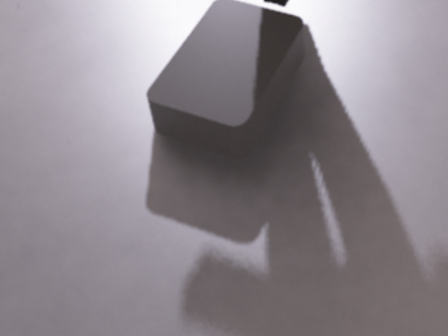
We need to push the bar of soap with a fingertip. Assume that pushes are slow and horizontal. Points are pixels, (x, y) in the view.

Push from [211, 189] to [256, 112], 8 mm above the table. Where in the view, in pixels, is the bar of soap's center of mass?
[230, 72]

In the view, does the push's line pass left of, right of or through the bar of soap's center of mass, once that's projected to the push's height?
Right of it

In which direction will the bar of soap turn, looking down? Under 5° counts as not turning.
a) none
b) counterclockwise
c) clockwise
b
